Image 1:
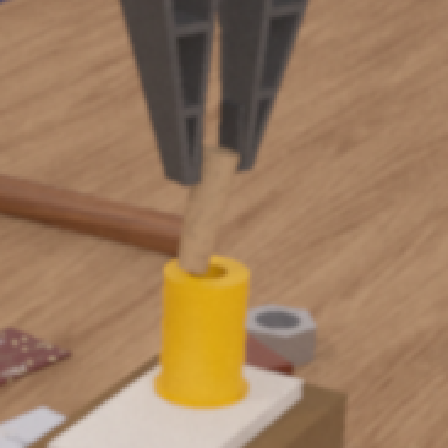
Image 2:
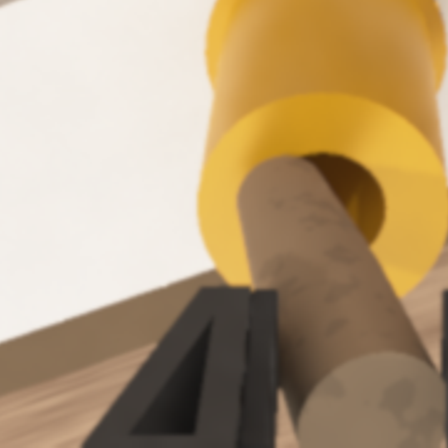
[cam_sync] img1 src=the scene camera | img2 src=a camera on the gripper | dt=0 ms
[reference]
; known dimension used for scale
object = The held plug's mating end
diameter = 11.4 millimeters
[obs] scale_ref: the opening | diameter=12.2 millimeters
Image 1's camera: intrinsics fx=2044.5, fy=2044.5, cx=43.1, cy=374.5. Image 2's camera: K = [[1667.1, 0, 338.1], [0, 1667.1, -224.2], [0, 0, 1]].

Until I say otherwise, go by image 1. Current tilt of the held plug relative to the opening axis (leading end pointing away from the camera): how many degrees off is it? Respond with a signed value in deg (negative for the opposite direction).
-9
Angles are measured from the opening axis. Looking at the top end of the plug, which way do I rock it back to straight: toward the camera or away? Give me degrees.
Toward the camera, 9°
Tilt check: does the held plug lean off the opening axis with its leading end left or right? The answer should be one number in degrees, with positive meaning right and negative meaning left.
-10
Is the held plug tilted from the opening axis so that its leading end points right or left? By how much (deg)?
10 degrees left
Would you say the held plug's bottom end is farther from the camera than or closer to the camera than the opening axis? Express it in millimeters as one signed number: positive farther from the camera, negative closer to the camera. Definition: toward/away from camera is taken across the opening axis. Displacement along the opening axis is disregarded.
-1
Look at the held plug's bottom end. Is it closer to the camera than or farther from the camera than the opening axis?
Closer
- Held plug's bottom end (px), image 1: [191, 268]
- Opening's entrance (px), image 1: [206, 271]
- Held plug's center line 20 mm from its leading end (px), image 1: [207, 201]
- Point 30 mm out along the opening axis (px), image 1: [211, 172]
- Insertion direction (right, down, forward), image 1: [-0.01, 0.90, 0.43]
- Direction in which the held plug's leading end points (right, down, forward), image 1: [-0.20, 0.94, 0.29]
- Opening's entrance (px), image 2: [323, 209]
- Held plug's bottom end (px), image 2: [280, 197]
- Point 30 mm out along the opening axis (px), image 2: [320, 403]
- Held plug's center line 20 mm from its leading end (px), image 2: [329, 313]
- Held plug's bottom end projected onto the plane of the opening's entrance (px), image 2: [281, 191]
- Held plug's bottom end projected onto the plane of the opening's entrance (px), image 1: [191, 272]
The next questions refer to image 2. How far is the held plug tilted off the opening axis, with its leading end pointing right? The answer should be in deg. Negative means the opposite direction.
-14
